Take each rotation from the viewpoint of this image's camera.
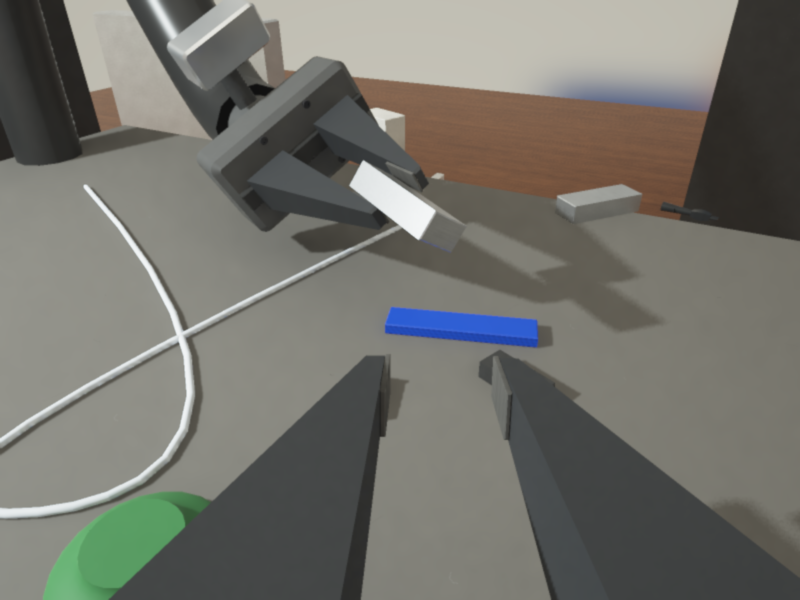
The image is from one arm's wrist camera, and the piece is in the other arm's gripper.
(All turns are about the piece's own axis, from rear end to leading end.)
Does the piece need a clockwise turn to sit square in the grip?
yes
